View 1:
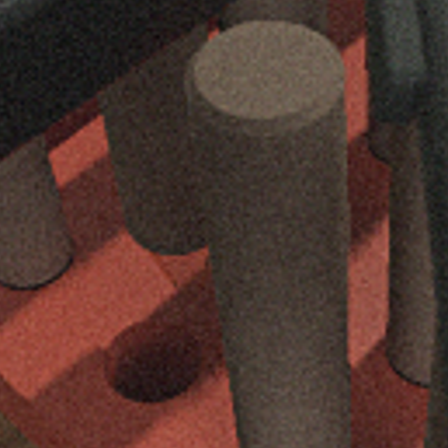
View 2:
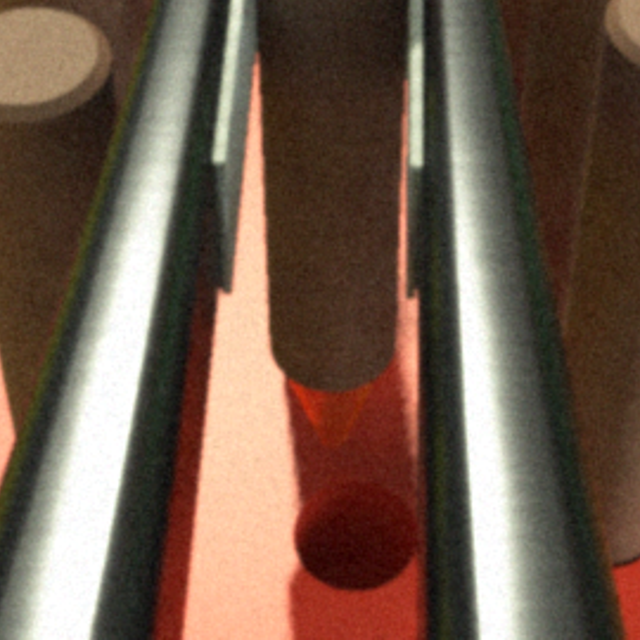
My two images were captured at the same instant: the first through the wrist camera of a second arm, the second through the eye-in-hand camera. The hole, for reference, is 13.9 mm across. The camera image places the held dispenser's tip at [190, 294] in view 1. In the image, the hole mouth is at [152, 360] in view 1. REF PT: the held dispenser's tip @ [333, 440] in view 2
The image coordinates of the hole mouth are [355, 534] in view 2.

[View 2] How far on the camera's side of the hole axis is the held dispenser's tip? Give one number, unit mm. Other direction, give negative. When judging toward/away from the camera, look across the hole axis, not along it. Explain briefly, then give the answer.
View 2: tip at [333, 440], hole at [355, 534]
View 1: tip at [190, 294], hole at [152, 360]
Let g be the gap along the axis, d the offset away from view 2's camera, and s the offset to the right in view 2
s ≈ -2.6 mm
In view 2 it looks 10.2 mm out along the axis: 0.53 g + 0.85 d + 0.01 s = 10.2
In view 1 it looks 7.3 mm across the axis (right is positive): 0.9 d + 0.44 s = 7.3
Solving: g = 4.2 mm, d = 9.4 mm
Final answer: -9.4
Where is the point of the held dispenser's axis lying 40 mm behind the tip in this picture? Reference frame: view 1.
[156, 94]
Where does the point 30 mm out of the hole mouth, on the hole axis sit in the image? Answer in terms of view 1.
[121, 227]
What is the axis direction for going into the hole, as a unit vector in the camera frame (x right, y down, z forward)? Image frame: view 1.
[0.11, 0.75, 0.65]
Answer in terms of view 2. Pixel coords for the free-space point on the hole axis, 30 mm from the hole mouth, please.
[358, 367]
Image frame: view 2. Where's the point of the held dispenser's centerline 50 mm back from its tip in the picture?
[332, 127]
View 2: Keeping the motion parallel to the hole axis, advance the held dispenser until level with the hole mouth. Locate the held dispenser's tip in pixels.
[333, 462]
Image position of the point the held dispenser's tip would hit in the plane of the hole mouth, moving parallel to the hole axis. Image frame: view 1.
[193, 312]
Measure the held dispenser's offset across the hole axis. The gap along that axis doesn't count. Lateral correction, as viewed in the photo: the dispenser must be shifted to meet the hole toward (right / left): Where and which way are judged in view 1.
Left
